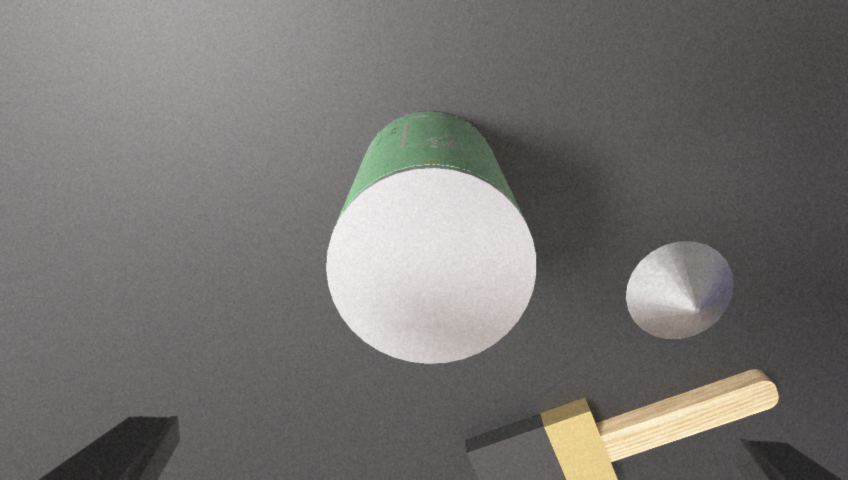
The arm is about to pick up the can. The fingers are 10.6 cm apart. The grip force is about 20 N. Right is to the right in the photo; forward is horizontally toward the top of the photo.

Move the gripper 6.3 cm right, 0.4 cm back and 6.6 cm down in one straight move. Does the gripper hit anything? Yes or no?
No
